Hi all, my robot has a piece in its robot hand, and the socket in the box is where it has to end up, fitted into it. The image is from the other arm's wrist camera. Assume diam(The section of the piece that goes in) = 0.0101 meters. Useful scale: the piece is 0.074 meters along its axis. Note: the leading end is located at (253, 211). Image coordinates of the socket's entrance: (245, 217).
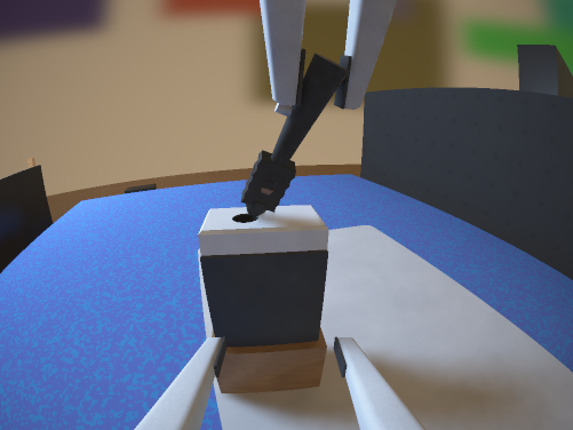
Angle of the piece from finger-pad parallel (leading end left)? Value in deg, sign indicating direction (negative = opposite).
17
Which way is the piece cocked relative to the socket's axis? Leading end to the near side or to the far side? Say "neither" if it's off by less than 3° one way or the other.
Far side
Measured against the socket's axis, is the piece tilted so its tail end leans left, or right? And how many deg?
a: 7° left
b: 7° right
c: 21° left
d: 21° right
d
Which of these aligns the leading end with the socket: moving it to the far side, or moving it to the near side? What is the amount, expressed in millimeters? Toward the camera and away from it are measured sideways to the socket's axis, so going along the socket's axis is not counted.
Near side, 3.0 mm
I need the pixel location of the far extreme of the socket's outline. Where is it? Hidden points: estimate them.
(245, 213)
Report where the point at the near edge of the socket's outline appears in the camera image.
(245, 222)
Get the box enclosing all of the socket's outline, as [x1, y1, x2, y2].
[233, 213, 257, 222]
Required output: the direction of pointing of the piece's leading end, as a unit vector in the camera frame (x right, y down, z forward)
[-0.40, 0.64, 0.65]
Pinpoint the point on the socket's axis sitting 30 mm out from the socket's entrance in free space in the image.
(242, 152)
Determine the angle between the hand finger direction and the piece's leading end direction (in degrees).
21°
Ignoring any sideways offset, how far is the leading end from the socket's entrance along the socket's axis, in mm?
1.8 mm
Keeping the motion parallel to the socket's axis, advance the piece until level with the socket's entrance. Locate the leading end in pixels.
(253, 215)
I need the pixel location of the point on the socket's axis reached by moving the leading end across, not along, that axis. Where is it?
(245, 214)
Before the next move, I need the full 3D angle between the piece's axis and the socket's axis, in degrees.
32°
